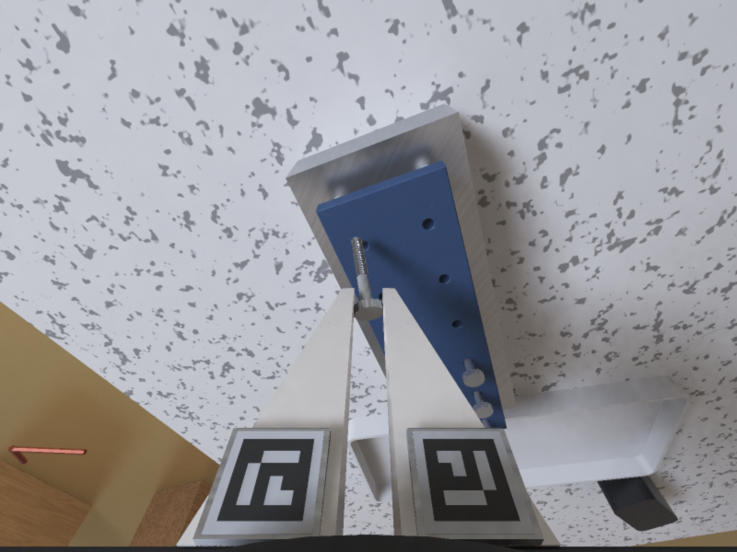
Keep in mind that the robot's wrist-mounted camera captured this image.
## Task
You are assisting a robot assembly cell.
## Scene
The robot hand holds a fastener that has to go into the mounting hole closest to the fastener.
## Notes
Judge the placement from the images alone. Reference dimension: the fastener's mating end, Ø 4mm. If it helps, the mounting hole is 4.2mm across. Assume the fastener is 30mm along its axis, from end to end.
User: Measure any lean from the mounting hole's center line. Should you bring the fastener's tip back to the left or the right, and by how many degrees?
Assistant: The right, 10°
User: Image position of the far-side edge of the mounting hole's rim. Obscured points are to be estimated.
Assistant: (362, 250)
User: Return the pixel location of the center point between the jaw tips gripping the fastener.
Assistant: (368, 294)
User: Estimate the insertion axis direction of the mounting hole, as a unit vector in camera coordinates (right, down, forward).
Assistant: [0.00, -0.55, 0.84]
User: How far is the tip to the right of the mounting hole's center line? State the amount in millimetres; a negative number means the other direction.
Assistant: -3
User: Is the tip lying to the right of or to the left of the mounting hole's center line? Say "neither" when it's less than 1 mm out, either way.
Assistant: Left
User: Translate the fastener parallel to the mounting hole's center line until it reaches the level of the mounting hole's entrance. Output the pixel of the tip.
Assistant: (356, 234)
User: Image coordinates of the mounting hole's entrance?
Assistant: (363, 245)
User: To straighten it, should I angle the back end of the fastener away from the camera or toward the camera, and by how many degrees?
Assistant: Toward the camera, 23 degrees
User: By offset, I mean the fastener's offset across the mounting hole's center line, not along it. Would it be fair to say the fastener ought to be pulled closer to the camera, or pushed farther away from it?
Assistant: pushed
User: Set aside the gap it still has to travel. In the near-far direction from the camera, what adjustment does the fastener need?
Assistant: Move it farther from the camera.
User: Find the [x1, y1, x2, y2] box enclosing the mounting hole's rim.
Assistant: [357, 240, 368, 250]
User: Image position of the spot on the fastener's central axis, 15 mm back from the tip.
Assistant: (362, 274)
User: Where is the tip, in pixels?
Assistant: (356, 240)
